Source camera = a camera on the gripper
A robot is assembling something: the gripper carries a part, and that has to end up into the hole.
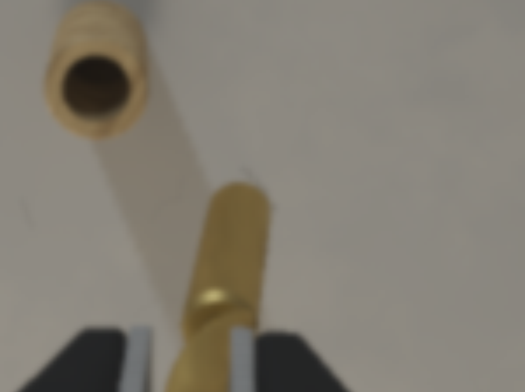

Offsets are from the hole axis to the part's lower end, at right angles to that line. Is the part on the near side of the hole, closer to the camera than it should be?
No
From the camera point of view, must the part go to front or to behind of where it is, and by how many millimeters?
To front, 16.2 mm
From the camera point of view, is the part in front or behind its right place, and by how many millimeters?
Behind, 16.2 mm
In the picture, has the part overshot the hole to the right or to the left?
It has overshot to the right.
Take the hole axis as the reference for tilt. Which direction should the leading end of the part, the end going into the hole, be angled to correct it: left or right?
left
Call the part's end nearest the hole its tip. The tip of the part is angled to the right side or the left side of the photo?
It is angled to the right side.
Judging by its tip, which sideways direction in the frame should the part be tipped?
Left
